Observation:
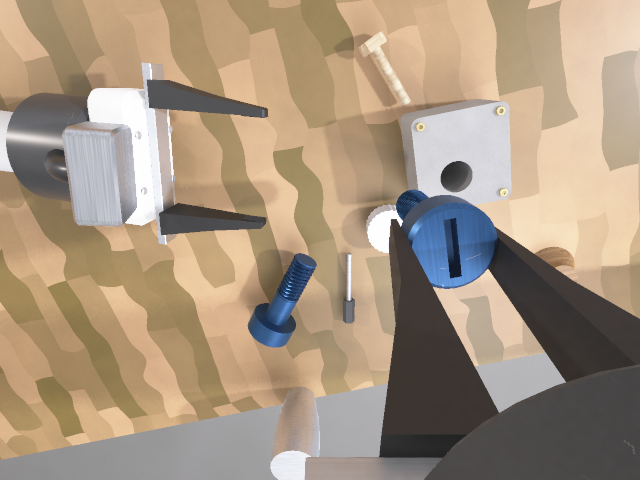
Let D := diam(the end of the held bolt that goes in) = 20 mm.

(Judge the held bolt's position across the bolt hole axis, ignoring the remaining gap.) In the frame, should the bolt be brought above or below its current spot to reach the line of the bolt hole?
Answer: Above
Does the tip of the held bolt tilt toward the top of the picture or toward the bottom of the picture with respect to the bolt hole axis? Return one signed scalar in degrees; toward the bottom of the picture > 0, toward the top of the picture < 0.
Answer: 3
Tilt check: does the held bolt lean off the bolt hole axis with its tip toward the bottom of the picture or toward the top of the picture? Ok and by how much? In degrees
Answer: down, 3 degrees
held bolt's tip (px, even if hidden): (411, 205)
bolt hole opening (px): (456, 176)
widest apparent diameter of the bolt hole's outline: 34 px
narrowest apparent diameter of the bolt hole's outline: 30 px
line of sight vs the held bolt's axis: 18 degrees
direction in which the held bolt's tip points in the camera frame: [0.00, -0.31, 0.95]
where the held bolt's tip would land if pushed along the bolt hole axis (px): (402, 191)
